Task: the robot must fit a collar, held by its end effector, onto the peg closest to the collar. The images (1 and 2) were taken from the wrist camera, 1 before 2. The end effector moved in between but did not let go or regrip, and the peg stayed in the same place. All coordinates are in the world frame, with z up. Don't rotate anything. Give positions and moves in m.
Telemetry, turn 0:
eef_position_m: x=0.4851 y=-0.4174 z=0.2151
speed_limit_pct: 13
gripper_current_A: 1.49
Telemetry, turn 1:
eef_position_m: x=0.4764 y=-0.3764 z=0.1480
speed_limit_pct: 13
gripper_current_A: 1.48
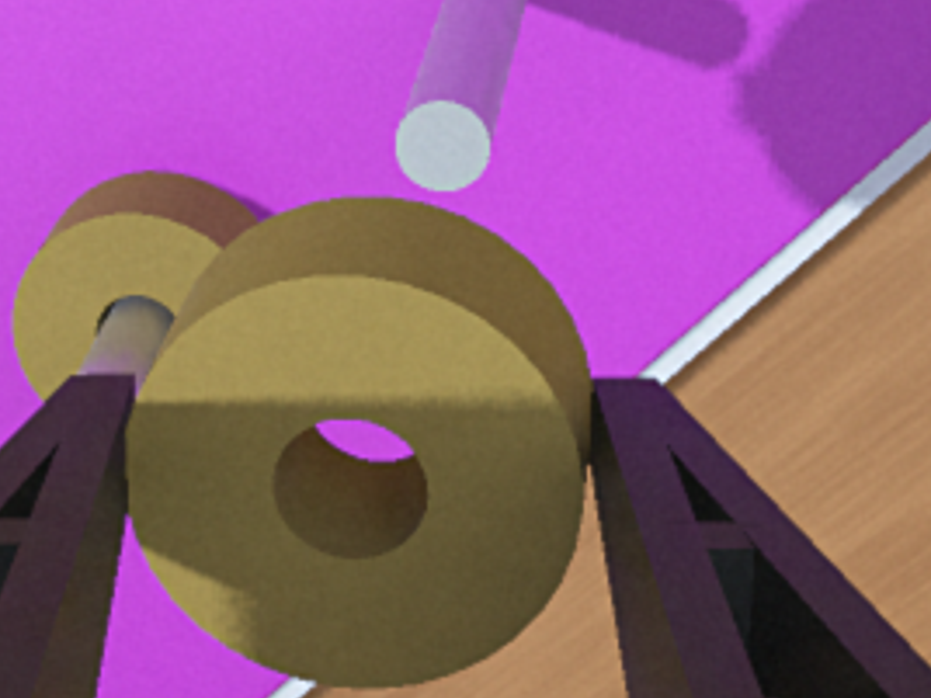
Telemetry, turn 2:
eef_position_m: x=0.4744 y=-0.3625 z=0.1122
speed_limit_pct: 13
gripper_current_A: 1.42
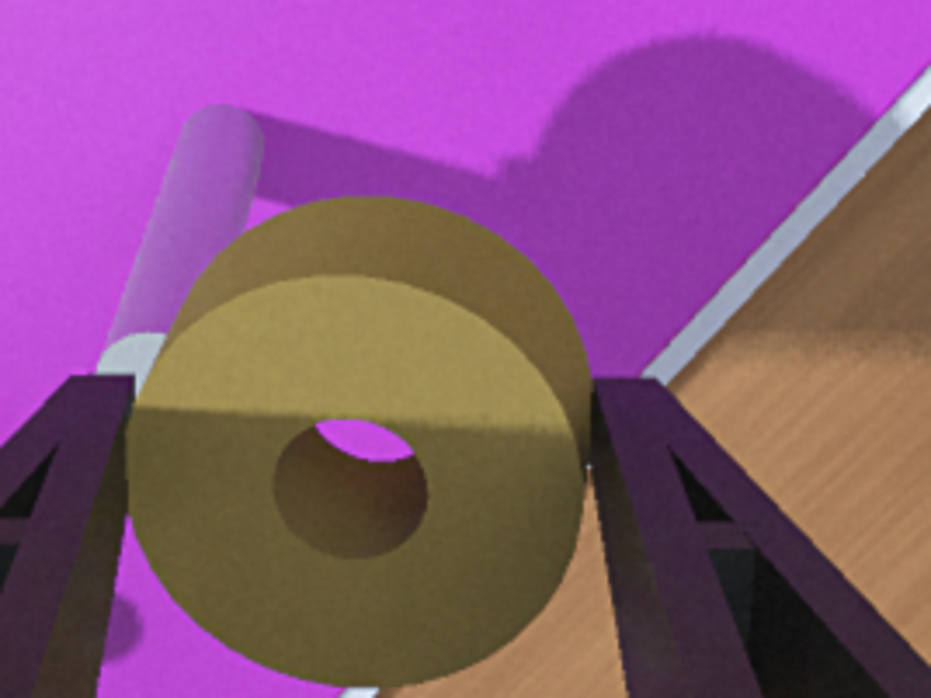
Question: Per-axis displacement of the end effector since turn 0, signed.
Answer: x=-0.0107 y=0.0549 z=-0.1029
